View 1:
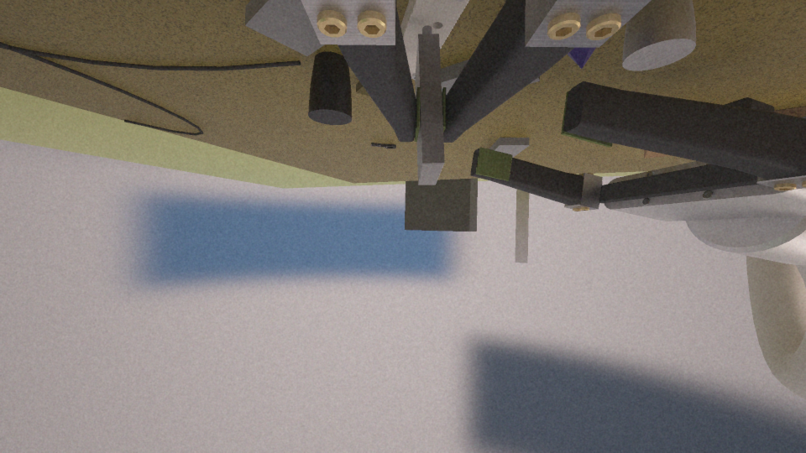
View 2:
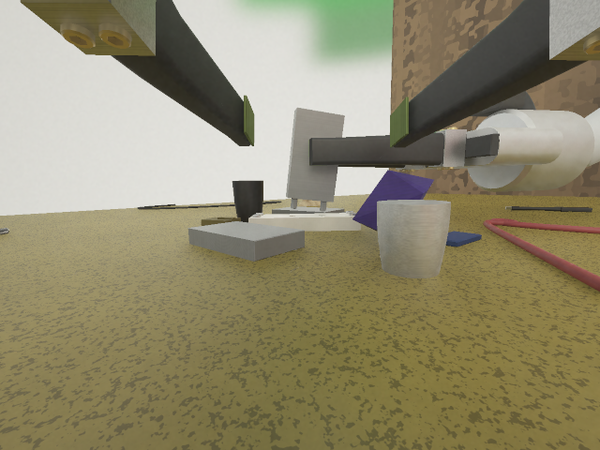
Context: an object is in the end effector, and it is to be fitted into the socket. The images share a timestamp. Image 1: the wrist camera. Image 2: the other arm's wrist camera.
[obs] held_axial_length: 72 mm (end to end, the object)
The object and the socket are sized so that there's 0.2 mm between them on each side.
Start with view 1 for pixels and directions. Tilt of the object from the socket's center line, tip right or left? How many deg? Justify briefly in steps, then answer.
Tip at [425, 45]
50 mm back along its center line: [428, 134]
If it were straight, that would be at [423, 139]
The difference has a component of 5.3 px right
At about 1.92 px/mm, that's 5.3 / 1.92 = 2.8 mm
Its tail end leans asin(2.8 / 50) = 3° that way, so its tip points left
Answer: left, 3°
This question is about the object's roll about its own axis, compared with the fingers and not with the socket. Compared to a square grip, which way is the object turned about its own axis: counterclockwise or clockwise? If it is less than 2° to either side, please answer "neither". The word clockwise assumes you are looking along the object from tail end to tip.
neither
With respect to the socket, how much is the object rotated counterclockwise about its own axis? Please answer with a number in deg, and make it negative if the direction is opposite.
13
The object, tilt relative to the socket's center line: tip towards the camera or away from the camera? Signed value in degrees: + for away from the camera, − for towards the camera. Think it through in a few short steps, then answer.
If it were straight, the object would be seen about 58° from end-on
It's seen about 52° from end-on
Its tail end leans 58 - 52 = 6° towards the camera, so its tip points away from the camera
Answer: 6
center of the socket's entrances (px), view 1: [430, 39]
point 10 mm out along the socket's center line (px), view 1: [429, 58]
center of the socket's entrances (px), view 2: [307, 215]
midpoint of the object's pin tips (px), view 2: [308, 209]
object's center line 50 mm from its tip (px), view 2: [316, 143]
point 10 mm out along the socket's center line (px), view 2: [306, 202]
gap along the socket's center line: 4.2 mm
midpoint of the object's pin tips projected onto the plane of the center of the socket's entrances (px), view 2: [308, 215]
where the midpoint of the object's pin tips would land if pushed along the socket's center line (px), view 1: [425, 37]
